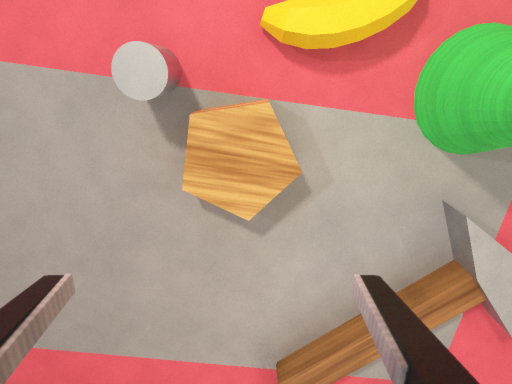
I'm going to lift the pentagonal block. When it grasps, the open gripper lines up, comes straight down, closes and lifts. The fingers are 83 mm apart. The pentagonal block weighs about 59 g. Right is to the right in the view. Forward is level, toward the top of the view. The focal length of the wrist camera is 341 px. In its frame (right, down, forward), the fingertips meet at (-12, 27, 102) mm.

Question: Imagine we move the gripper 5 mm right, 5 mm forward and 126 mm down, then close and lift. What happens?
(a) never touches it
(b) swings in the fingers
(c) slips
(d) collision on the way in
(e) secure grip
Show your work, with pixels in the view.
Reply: Open fingertips: (175, 158) and (304, 160)
Their height above the table: 21 mm
Way in: clear.
The fingers overlap it by 3 mm from their tips.
Width at the pads: 72 mm
Once gripped, the pads press on it about 20° from head-on.
Weight: about 59 g
Center of mass: (239, 157), 1 mm horizontally from the middle of where it's gripped
The pads can hold that.
Answer: e
